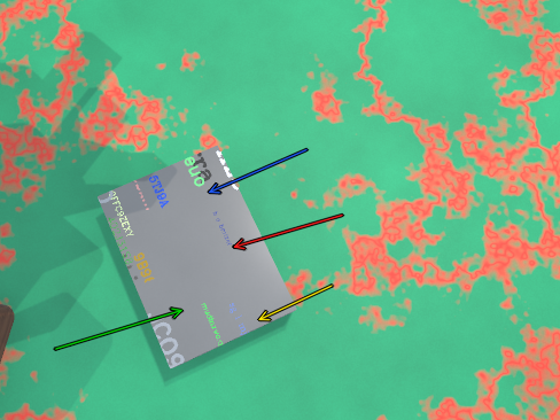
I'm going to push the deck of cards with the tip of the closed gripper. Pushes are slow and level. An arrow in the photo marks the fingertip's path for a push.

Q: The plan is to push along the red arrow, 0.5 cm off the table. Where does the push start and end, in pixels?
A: From [342, 215] to [234, 246]

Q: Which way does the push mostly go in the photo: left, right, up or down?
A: left

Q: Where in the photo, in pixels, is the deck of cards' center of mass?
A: [197, 255]

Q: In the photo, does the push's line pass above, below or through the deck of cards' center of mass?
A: Through it

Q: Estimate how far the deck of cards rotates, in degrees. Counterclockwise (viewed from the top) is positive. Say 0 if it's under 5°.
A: 0
